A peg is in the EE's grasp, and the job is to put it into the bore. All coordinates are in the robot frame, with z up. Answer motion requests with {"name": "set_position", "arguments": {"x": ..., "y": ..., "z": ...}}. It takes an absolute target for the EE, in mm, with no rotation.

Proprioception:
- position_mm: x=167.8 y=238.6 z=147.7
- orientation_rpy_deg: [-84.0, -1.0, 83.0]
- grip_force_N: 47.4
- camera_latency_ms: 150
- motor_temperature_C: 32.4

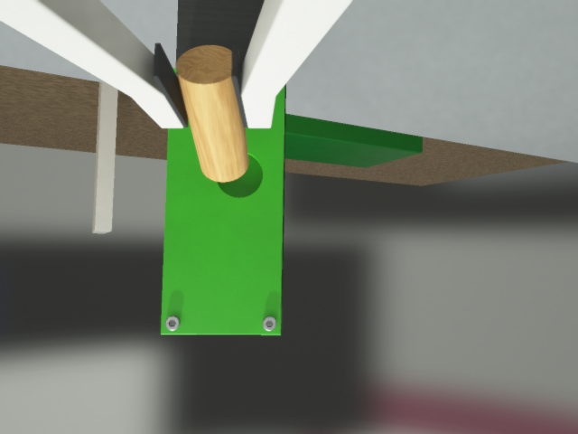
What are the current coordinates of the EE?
x=167.8 y=238.6 z=147.7
